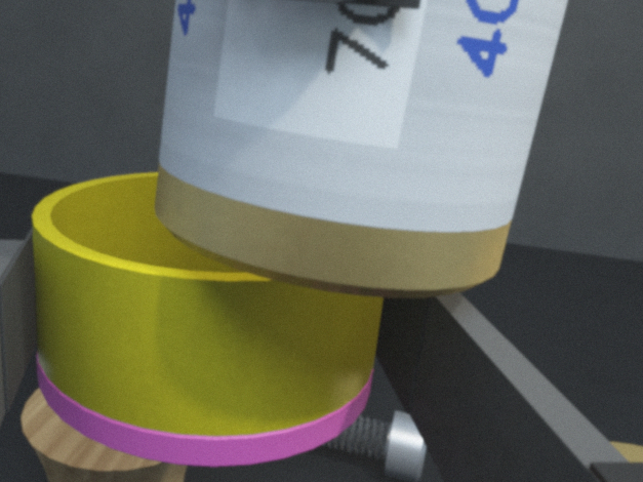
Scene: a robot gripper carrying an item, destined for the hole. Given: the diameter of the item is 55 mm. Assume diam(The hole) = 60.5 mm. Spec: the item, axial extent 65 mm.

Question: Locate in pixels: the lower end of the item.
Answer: (320, 237)

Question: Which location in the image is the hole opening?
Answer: (214, 213)

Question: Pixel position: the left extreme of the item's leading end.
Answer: (168, 215)

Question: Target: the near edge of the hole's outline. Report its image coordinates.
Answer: (194, 270)

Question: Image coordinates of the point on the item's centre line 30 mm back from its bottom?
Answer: (353, 50)

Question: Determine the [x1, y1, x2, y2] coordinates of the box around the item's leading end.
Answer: [167, 197, 481, 297]

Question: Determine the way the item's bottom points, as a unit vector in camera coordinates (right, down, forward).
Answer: [-0.13, 0.95, 0.27]

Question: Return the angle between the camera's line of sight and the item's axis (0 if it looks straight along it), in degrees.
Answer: 75°

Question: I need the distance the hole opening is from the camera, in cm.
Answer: 12.6 cm

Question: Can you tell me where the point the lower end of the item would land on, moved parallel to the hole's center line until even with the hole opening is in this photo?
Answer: (319, 250)

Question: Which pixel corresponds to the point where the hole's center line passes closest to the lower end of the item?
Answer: (214, 201)

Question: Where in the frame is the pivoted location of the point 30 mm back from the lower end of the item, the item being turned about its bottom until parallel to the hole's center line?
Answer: (340, 49)

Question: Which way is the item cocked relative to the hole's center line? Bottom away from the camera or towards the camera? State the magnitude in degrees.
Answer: Towards, 3°

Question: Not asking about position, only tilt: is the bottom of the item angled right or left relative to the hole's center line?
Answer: Left

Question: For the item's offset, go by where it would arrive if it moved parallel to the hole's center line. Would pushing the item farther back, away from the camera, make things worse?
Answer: No

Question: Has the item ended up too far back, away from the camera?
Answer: No
